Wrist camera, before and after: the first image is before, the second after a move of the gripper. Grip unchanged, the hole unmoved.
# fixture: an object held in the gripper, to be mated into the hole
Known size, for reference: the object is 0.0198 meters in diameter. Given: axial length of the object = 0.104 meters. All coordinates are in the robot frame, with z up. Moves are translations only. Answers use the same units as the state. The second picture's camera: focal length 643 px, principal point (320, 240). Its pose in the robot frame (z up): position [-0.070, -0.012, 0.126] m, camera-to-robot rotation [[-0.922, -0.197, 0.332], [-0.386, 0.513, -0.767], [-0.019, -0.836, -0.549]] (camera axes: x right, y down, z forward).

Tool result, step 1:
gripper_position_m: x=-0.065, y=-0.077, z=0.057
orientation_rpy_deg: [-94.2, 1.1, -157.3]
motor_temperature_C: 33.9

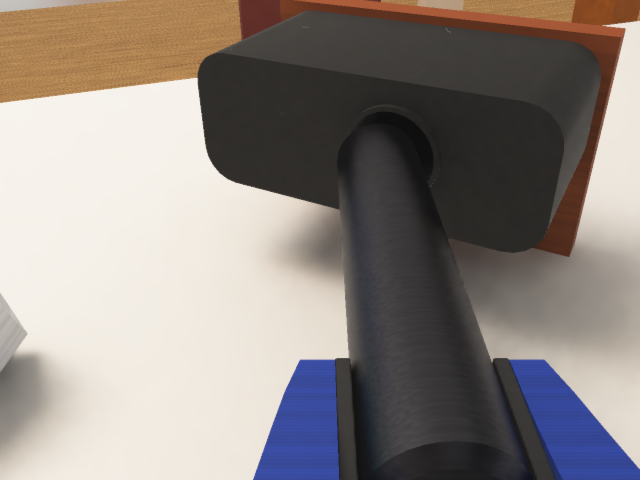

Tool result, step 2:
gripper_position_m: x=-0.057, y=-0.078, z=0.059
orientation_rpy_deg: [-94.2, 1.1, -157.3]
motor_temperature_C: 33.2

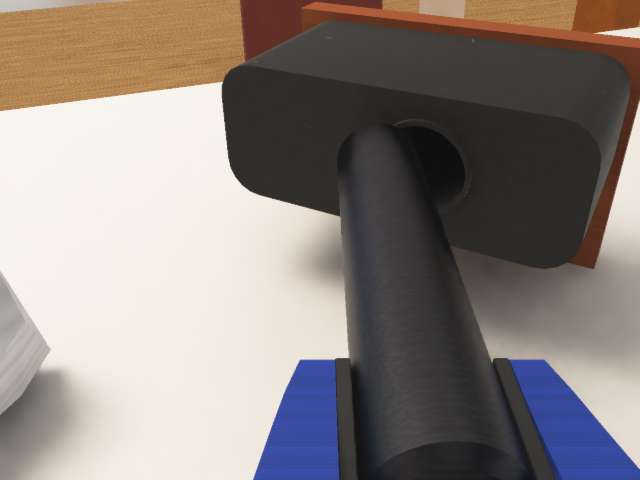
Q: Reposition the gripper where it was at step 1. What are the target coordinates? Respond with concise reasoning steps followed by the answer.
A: Now at x=-0.057, y=-0.078, z=0.059
Move by x=-0.008, y=0.001, z=-0.002
x: -0.057 - 0.008 = -0.065
y: -0.078 + 0.001 = -0.077
z: 0.059 - 0.002 = 0.057
So: x=-0.065, y=-0.077, z=0.057
